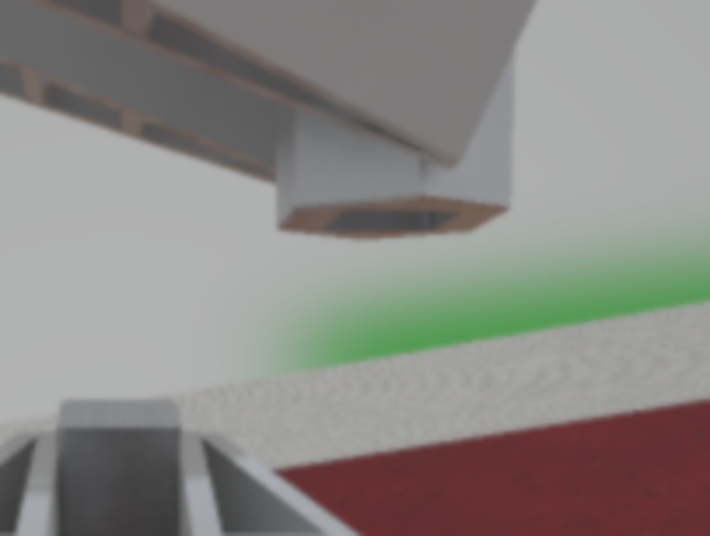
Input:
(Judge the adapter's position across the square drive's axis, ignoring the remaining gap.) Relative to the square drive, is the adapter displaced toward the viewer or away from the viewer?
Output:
Away from the viewer
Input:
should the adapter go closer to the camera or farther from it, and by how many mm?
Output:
closer to the camera, 14 mm
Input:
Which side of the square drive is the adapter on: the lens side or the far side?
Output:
the far side
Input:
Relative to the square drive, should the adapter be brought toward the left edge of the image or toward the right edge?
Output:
It should be brought toward the left edge.
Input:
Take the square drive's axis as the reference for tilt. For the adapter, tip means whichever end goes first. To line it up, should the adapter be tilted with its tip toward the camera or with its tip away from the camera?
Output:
Tilt it 14° with its tip away from the camera.
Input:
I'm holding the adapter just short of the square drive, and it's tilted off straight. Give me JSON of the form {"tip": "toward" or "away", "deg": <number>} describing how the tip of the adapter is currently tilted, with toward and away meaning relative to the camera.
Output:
{"tip": "toward", "deg": 14}
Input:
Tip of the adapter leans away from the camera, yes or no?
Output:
No
